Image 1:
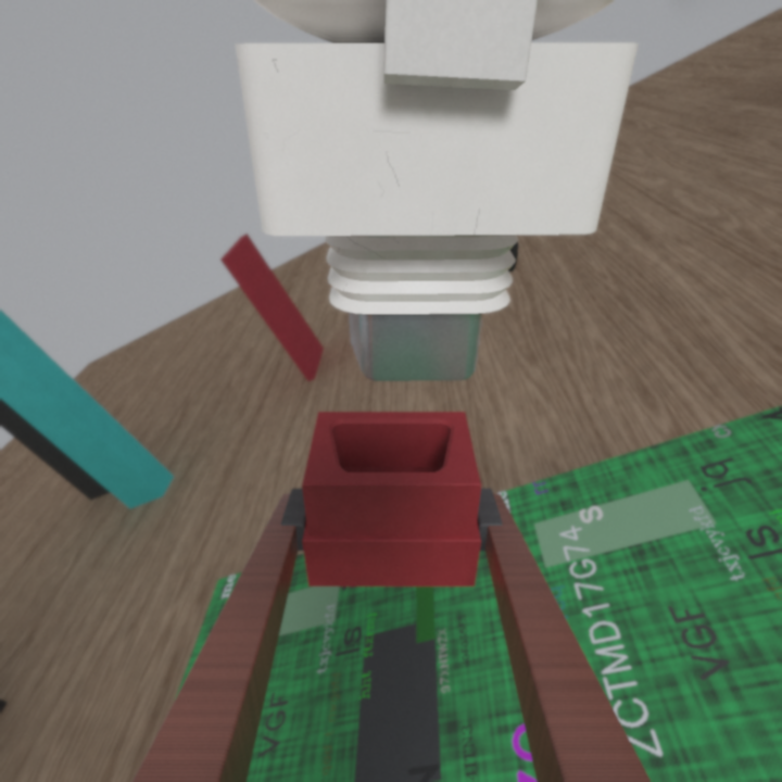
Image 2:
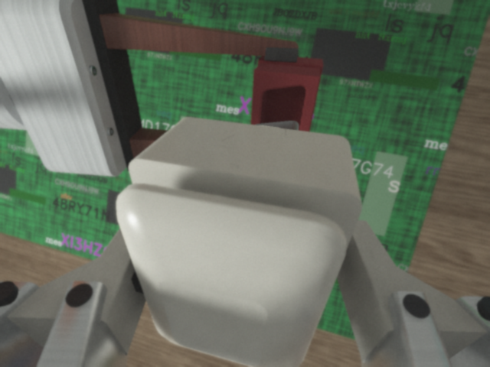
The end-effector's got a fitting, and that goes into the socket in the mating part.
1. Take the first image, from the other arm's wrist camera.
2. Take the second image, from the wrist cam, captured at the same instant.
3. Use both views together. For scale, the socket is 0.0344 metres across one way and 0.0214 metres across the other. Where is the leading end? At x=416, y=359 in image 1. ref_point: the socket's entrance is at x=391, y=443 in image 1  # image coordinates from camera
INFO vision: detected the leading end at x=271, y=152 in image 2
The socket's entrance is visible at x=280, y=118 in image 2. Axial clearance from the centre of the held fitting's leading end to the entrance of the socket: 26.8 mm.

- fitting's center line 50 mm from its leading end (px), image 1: x=423, y=133
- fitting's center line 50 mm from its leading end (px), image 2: x=246, y=228
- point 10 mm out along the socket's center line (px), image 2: x=278, y=125
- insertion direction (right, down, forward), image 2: [0.22, -0.56, 0.80]
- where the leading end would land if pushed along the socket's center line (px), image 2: x=278, y=129
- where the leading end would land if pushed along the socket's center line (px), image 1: x=413, y=444

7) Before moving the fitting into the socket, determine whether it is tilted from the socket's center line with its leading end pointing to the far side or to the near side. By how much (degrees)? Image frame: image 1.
far side, 1.1°

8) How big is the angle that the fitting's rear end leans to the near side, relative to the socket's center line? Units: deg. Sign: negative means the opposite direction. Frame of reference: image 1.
+1.1

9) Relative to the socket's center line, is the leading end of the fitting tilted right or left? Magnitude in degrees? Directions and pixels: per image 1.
right, 0.1°
